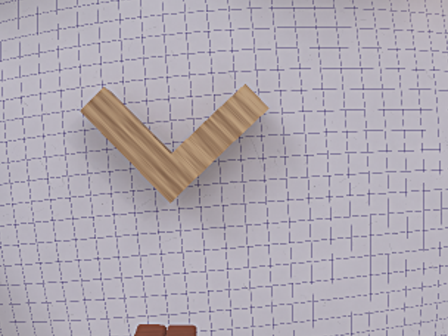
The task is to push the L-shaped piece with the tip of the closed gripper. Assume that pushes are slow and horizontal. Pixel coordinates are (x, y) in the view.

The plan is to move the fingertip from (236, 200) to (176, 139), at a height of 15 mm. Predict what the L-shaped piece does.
It slides along with almost no turn.
